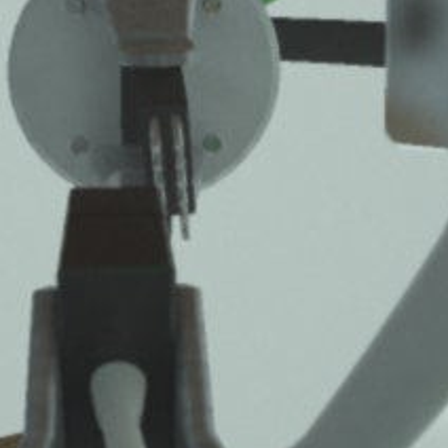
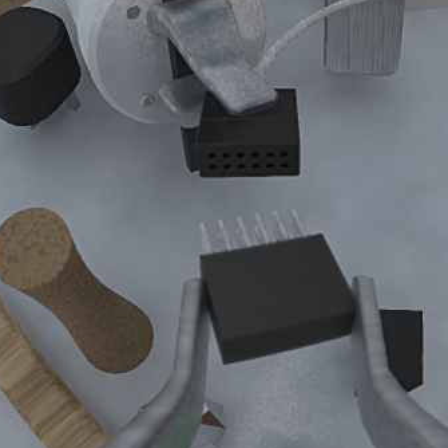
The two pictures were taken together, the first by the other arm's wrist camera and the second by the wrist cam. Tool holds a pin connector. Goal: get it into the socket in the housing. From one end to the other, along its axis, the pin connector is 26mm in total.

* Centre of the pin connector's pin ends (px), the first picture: [171, 195]
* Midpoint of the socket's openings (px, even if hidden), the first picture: [116, 281]
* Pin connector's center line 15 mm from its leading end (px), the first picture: [165, 144]
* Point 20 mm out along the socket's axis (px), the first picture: [115, 222]
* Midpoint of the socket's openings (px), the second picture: [248, 161]
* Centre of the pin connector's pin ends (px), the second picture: [248, 224]
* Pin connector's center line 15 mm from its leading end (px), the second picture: [271, 285]
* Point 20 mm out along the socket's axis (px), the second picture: [245, 222]
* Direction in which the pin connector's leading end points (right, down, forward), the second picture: [-0.29, -0.56, 0.78]
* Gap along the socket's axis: 28 mm
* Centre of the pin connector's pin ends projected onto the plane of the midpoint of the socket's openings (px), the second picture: [251, 132]
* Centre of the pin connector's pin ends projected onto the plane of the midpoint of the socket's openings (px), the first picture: [188, 270]
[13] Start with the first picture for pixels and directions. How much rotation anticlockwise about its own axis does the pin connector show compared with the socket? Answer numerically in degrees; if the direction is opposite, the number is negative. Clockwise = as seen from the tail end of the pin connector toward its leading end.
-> -5
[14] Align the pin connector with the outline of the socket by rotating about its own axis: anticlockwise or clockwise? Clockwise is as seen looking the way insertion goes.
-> Anticlockwise
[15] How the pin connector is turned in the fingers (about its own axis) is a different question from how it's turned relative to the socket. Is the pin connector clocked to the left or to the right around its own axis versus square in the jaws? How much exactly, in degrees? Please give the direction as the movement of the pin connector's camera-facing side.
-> Left, 5°
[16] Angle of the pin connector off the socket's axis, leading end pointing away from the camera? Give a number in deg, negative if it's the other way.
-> 17
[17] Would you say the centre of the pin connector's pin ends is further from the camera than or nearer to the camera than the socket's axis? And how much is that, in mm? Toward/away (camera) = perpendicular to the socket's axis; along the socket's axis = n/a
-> 0 mm
